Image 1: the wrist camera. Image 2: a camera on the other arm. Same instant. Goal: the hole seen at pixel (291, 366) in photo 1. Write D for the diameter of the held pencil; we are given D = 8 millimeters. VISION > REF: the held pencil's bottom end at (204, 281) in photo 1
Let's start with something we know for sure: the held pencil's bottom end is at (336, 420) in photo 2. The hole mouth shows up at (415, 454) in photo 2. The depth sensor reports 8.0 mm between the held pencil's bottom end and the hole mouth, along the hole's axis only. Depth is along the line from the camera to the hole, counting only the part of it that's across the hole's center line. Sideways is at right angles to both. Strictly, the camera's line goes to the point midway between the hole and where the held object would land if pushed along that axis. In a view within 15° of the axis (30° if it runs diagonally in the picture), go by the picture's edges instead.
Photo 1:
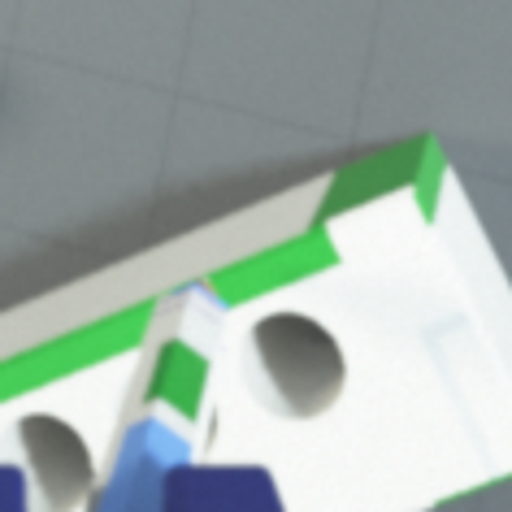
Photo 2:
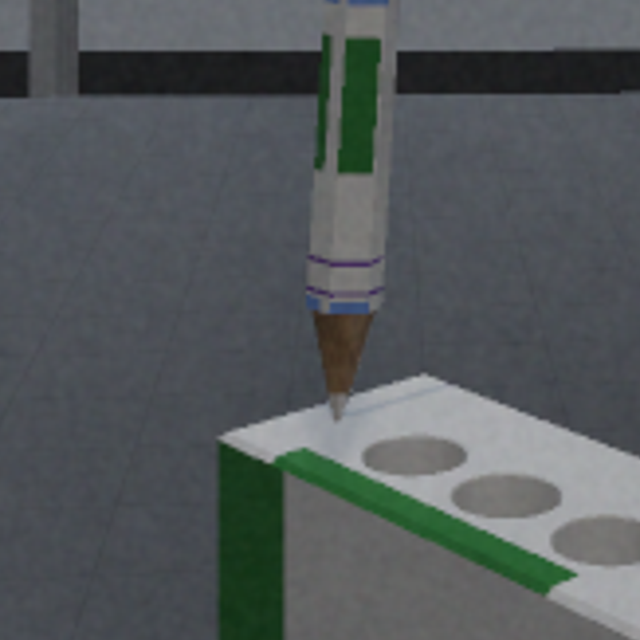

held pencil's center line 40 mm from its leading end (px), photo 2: (359, 45)
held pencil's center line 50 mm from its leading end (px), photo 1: (142, 493)
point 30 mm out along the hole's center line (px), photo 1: (249, 466)
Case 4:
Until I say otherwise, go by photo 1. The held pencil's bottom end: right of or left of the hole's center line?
left
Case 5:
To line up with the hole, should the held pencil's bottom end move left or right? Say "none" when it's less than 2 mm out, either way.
right
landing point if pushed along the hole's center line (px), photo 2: (336, 493)
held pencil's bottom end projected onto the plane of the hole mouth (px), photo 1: (216, 262)
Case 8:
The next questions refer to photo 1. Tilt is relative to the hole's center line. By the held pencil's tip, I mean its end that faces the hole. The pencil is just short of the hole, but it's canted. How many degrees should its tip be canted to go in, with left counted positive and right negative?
-5.5°
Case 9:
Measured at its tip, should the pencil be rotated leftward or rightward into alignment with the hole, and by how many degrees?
Rightward, 5.5°
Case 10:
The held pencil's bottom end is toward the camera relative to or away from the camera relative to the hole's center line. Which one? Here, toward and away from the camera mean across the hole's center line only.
toward
